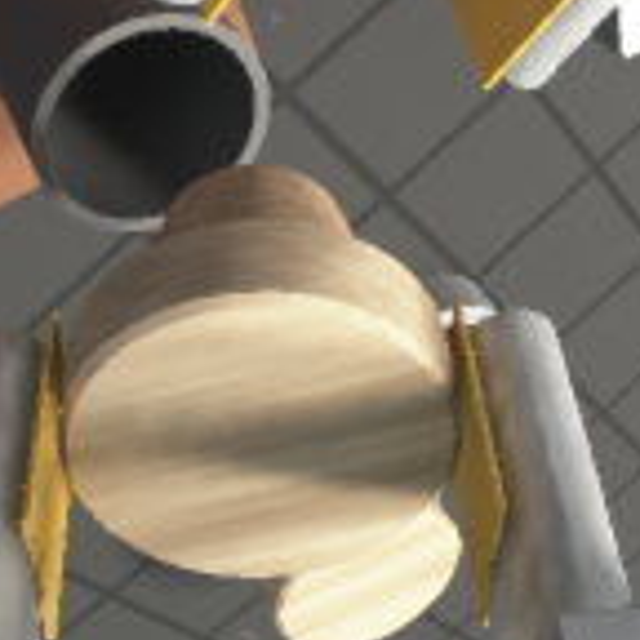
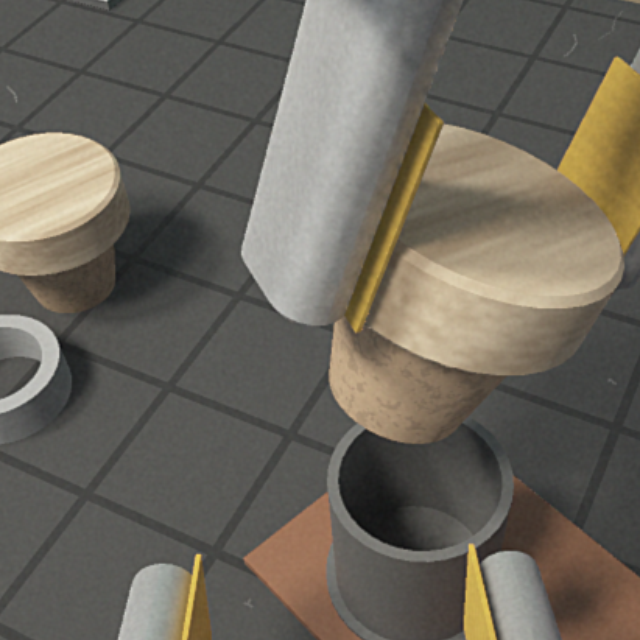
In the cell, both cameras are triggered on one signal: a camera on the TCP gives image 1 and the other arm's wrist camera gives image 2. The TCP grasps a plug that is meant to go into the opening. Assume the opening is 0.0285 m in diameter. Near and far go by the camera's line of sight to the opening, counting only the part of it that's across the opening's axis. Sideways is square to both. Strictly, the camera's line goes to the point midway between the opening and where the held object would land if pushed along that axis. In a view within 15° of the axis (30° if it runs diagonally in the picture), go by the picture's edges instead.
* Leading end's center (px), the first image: x=253, y=240
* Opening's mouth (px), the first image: x=153, y=127
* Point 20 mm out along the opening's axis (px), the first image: x=207, y=212
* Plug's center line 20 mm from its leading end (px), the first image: x=257, y=356
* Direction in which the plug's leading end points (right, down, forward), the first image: [-0.03, -0.51, 0.86]
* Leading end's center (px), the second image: x=396, y=390
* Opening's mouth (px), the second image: x=419, y=478
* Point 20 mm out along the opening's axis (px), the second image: x=423, y=409
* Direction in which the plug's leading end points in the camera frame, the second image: [-0.29, 0.69, 0.67]
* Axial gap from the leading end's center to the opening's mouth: 24.8 mm
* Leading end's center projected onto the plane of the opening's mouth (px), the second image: x=395, y=478
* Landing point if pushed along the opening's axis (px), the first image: x=182, y=133
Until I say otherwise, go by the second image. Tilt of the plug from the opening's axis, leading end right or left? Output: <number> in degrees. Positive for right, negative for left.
-17.9
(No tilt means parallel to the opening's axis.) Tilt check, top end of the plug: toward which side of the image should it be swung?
Left
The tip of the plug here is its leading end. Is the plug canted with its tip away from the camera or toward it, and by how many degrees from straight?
Tip toward the camera, 10.4°
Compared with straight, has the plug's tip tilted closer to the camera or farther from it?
Closer to the camera.
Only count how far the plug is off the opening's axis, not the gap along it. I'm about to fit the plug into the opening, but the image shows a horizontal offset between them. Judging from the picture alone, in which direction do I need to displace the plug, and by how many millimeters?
Right, 4.2 mm.
